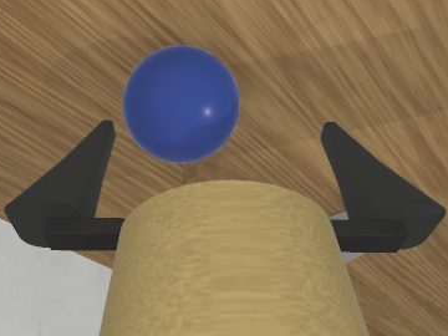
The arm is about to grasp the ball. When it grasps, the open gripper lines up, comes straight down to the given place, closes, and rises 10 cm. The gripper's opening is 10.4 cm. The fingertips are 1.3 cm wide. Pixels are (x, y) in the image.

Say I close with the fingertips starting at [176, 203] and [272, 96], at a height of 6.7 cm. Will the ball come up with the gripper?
No
